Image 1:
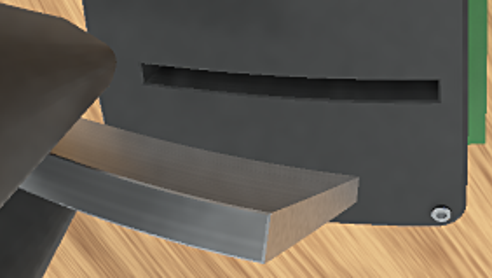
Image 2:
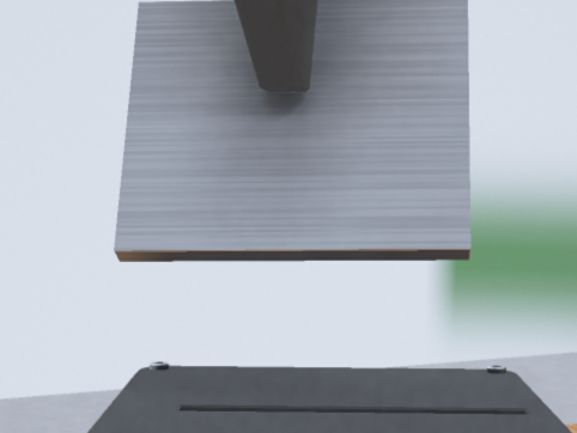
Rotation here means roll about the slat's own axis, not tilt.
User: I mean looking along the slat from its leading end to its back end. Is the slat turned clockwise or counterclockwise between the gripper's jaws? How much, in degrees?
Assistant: 23° clockwise
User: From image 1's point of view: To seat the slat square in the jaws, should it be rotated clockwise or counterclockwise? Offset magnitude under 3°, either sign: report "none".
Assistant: clockwise
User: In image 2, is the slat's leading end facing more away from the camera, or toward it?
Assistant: toward
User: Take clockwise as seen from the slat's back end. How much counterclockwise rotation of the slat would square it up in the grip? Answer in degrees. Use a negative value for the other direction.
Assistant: -23
